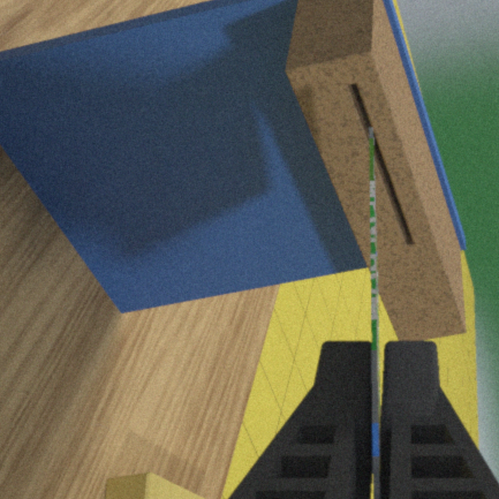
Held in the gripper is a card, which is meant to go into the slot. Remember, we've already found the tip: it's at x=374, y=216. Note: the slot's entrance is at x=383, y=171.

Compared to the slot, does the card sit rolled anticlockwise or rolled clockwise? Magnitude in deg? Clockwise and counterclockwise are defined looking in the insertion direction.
Clockwise, 14.7°

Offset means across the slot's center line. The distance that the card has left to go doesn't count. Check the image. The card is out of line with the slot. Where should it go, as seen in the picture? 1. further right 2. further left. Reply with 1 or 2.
1

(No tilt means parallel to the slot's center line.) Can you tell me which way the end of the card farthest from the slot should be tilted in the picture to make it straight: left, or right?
Left

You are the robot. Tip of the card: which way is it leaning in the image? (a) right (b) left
b

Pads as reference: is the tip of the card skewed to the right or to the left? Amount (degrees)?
Left, 2.2°

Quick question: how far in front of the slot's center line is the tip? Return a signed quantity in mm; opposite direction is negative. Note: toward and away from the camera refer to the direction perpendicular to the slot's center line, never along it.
7

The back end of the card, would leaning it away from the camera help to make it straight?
No

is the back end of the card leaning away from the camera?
yes

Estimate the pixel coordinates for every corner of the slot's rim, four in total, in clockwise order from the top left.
x=347, y=87, x=356, y=85, x=413, y=244, x=406, y=245

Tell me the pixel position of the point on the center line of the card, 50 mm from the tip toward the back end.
x=377, y=410

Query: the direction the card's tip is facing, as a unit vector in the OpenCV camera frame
[-0.04, -0.67, 0.74]

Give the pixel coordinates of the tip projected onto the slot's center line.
x=381, y=237

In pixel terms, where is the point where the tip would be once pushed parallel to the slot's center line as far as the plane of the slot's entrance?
x=376, y=151

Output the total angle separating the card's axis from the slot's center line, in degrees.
3.5°
